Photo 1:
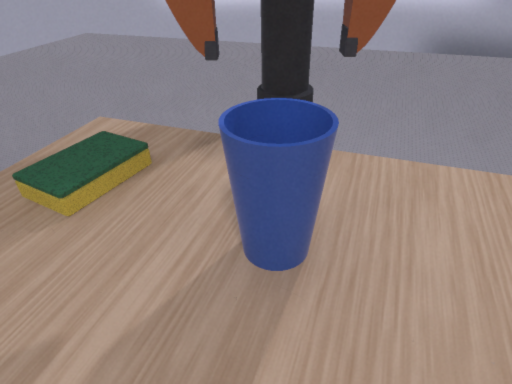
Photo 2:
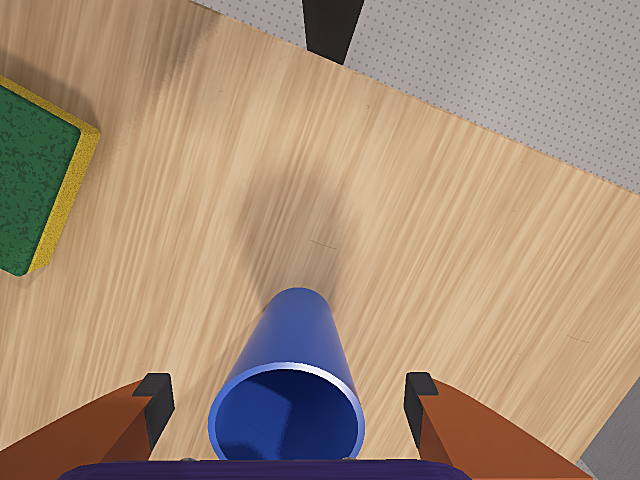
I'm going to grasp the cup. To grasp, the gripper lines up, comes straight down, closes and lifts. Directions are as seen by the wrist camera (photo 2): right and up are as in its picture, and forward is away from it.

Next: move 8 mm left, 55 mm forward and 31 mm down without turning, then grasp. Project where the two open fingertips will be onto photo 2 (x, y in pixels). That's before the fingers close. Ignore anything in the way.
[203, 403] and [364, 403]

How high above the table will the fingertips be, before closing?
95 mm

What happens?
It's held firmly, and lifts cleanly.
